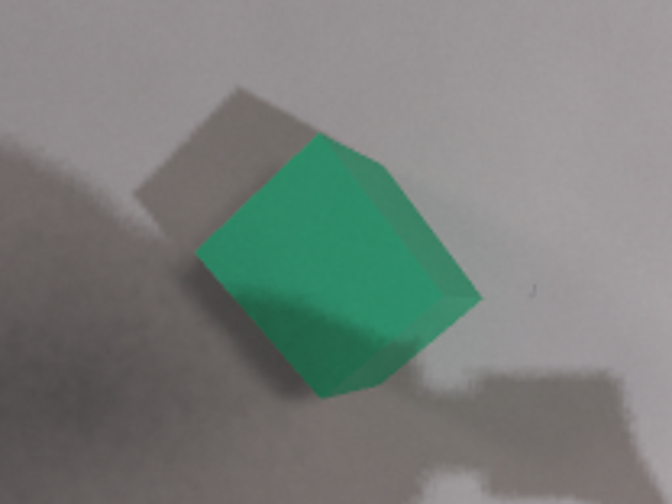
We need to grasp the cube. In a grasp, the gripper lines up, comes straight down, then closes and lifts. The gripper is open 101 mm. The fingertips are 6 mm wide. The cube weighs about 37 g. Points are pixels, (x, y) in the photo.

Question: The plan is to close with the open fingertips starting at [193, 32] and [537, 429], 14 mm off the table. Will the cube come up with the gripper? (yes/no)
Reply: yes
